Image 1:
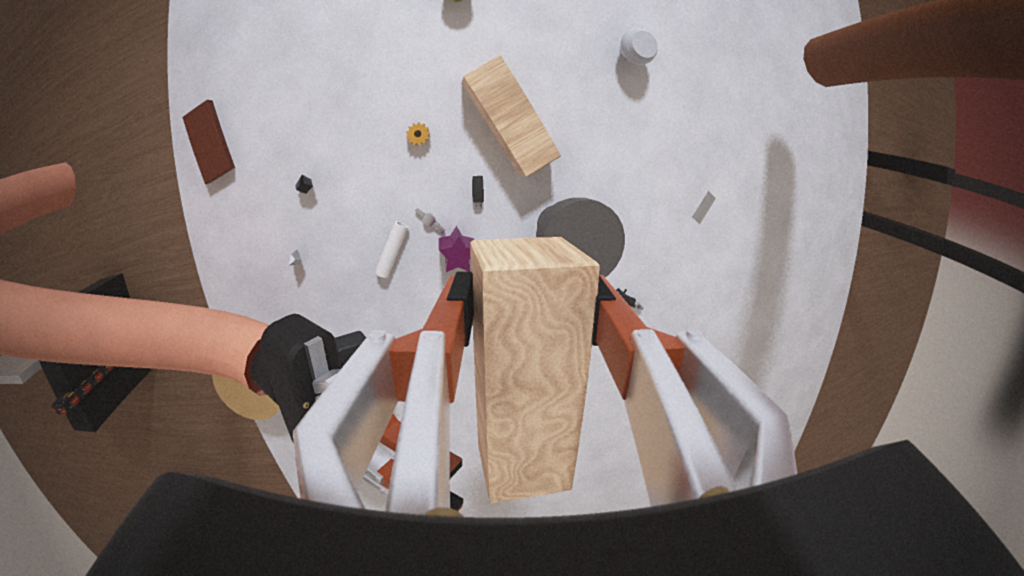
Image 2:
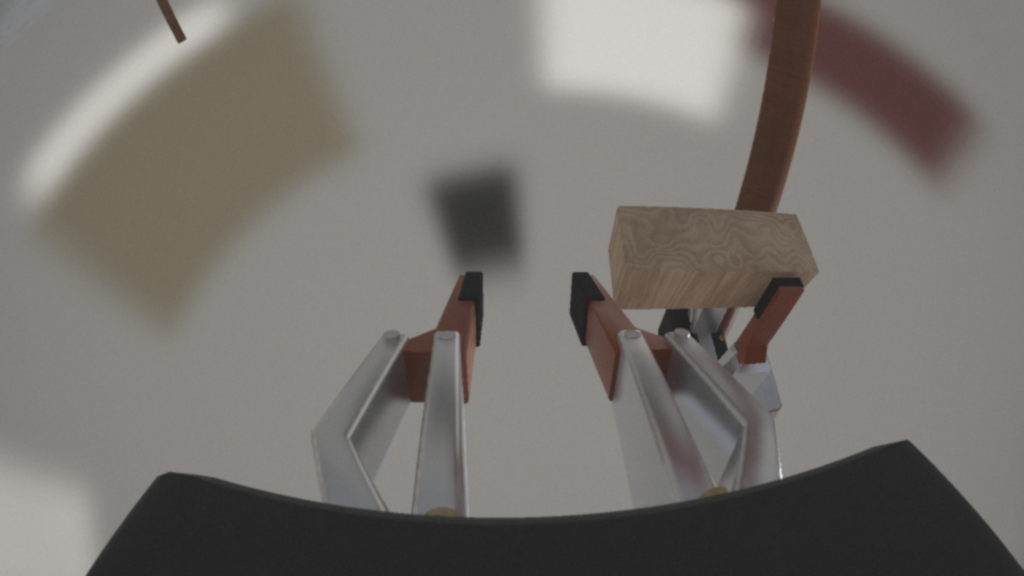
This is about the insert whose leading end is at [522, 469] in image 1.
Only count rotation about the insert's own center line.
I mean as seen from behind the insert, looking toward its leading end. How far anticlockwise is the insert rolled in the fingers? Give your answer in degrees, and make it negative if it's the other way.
10

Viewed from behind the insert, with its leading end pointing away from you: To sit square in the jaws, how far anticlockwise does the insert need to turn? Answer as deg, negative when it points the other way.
-10

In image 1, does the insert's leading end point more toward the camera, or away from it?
away

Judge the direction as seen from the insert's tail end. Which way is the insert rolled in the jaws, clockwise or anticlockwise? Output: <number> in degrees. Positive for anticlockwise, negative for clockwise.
10

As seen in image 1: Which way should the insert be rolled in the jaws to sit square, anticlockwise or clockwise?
clockwise
